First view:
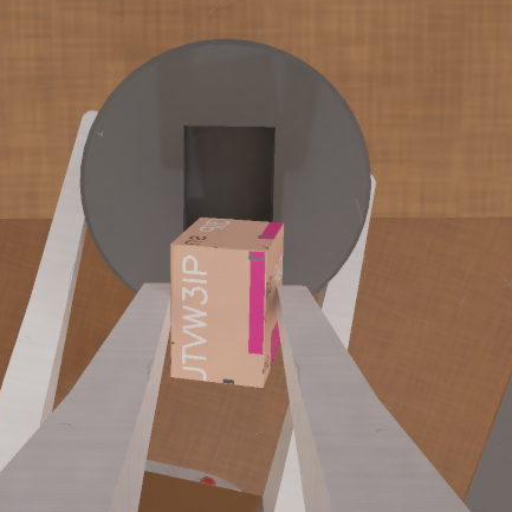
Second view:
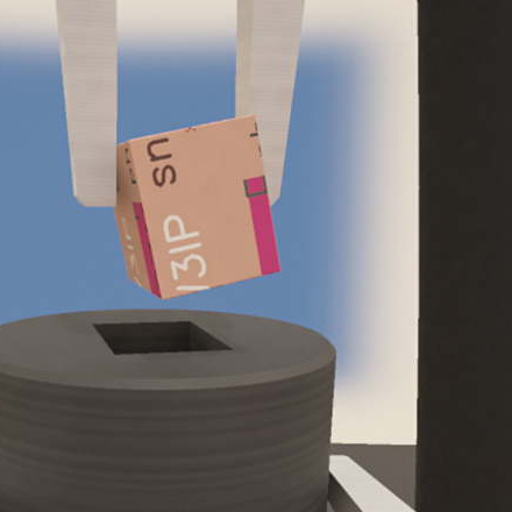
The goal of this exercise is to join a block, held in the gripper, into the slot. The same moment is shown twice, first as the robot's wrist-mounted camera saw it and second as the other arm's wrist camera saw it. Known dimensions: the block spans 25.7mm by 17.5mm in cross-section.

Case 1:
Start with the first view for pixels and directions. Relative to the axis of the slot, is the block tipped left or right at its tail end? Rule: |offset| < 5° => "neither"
Left
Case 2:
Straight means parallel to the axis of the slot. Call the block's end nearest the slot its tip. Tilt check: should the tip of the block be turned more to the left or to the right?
left
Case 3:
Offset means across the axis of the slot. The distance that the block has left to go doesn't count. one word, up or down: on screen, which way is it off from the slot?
down
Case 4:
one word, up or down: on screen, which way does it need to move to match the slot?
up
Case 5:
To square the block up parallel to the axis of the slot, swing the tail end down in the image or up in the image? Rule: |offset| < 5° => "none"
none
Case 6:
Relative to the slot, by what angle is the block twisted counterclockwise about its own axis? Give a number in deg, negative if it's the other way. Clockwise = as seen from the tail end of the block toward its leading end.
0.0
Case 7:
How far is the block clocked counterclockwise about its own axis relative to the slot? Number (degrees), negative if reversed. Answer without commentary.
0.0
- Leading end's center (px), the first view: x=240, y=279
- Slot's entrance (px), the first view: x=228, y=189
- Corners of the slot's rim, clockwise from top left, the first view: x=184, y=125, x=275, y=126, x=271, y=251, x=183, y=249
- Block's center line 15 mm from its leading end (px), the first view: x=224, y=303
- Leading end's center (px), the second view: x=197, y=276
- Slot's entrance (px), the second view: x=156, y=335
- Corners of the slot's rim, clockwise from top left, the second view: x=91, y=324, x=190, y=321, x=234, y=350, x=114, y=354
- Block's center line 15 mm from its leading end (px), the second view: x=178, y=179
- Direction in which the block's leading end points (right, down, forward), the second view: [0.20, 0.95, 0.24]
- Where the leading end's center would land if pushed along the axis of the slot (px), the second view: x=196, y=355
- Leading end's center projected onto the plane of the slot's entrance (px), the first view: x=239, y=261
